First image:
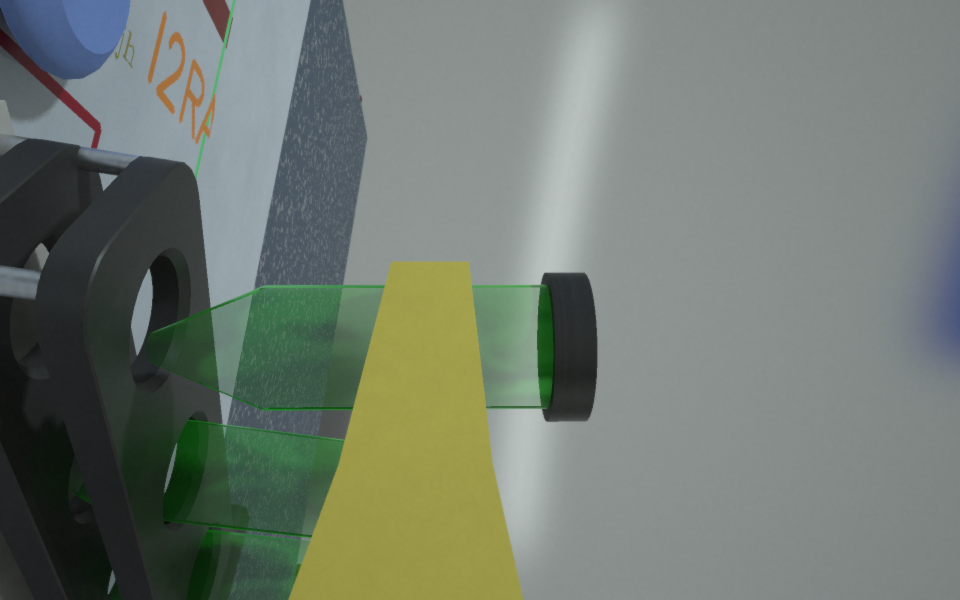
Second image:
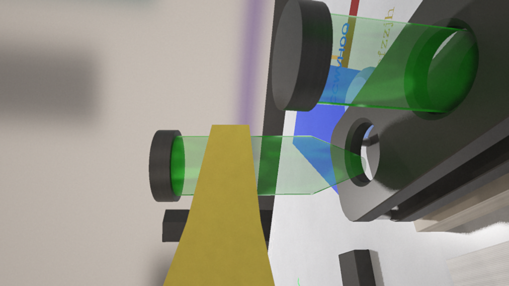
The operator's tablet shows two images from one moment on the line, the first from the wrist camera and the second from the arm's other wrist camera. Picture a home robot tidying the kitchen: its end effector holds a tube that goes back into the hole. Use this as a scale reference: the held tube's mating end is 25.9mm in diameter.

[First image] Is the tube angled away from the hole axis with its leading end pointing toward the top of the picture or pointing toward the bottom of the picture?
Down

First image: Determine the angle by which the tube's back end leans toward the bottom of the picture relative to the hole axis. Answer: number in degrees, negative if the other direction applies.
-8

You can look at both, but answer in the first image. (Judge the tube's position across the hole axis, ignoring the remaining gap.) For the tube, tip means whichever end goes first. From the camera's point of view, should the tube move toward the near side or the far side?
Toward the far side.

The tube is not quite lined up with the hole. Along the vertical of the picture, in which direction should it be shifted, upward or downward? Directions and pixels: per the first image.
Upward

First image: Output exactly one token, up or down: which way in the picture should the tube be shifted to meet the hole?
up

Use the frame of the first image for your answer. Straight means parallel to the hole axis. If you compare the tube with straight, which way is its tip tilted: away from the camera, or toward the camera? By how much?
Away from the camera, 5 degrees
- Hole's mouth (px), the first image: (163, 320)
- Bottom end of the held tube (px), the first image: (153, 347)
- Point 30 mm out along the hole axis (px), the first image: (304, 340)
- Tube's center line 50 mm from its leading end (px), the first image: (395, 346)
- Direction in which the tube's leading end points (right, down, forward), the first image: [-1.00, 0.00, -0.02]
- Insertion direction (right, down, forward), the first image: [-0.99, -0.15, -0.09]
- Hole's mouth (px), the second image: (360, 152)
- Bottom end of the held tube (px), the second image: (363, 164)
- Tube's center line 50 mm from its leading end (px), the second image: (250, 165)
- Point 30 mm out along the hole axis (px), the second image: (296, 149)
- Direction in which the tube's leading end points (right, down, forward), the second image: [1.00, 0.00, 0.02]
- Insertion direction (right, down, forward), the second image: [0.98, 0.04, 0.18]
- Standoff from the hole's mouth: 0.7 mm
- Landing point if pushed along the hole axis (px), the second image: (365, 165)
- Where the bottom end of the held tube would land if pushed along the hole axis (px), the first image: (150, 347)
